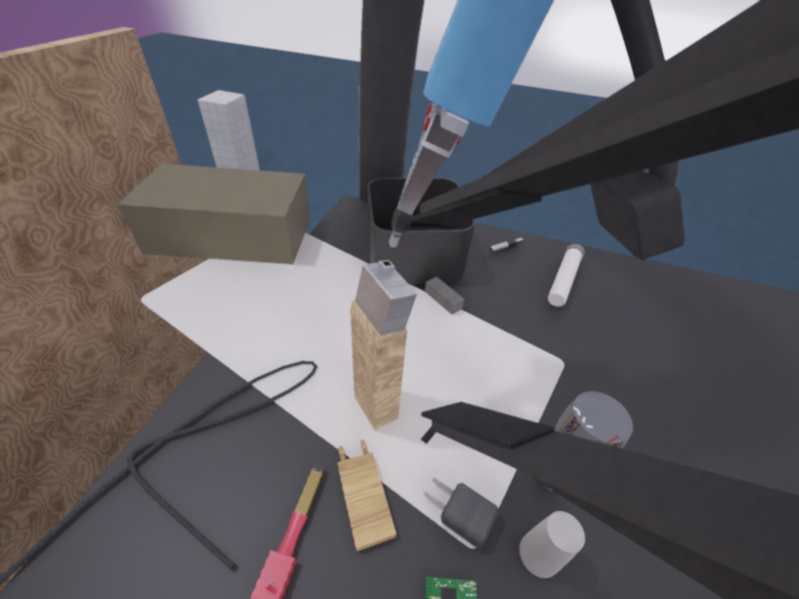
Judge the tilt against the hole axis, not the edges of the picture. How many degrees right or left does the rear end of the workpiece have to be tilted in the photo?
5° left.
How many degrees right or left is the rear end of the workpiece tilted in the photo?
5° right.
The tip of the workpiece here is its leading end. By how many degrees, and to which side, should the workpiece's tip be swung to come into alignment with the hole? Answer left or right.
5 degrees, right
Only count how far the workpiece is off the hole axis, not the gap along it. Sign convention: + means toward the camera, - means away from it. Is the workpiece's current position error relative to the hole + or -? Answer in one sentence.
The error is -.
